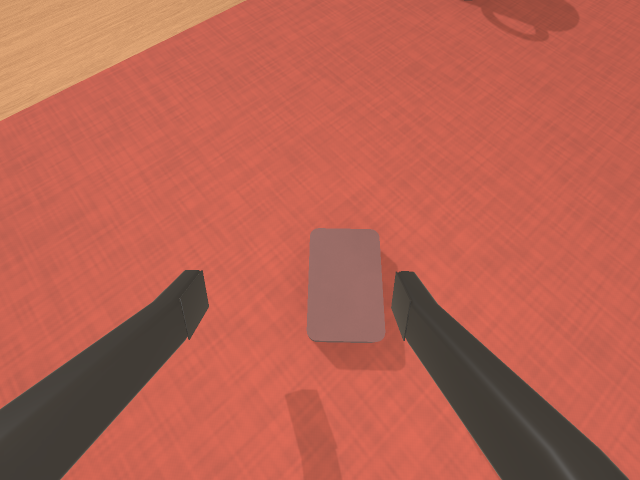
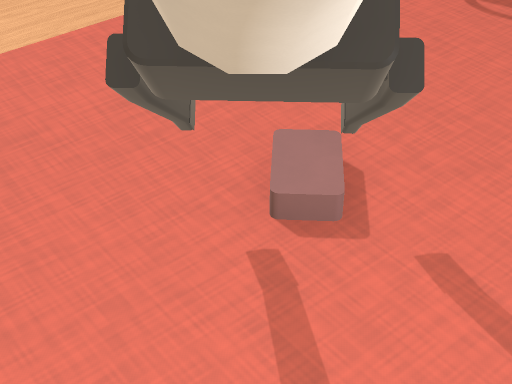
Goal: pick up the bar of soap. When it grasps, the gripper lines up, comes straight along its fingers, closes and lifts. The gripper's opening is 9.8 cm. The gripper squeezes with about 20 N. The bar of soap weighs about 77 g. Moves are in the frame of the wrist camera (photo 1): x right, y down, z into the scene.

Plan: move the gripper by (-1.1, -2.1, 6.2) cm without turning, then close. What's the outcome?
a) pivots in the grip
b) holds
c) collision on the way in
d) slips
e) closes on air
c
